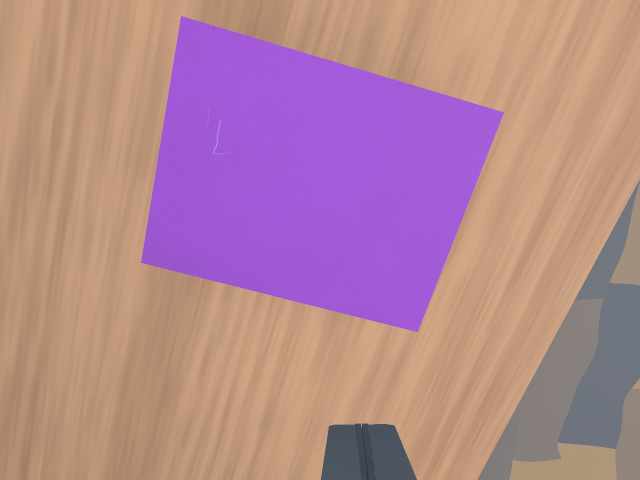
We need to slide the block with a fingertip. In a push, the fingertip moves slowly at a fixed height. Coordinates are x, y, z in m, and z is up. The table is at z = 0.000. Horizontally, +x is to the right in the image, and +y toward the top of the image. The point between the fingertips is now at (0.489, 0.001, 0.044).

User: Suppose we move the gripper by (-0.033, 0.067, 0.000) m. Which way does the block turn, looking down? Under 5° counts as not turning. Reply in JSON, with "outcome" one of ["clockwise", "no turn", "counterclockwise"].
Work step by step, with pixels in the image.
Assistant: The push goes from (361, 431) to (226, 193).
In the image, it goes mostly up.
The center of mass is at (314, 171). Projected to the push's height, it's at (312, 187).
The push's line passes left of the center of mass.
Pushing up, left of the center of mass, turns it clockwise.
Answer: {"outcome": "clockwise"}

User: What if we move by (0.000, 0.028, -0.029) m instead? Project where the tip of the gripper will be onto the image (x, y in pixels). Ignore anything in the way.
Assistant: (356, 293)

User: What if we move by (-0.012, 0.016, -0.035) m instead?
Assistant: (319, 319)

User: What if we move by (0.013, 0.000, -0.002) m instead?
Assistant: (408, 426)

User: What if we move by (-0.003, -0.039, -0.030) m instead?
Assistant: (342, 459)

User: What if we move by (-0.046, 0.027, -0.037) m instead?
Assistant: (216, 284)

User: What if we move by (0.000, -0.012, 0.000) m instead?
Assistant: (359, 465)
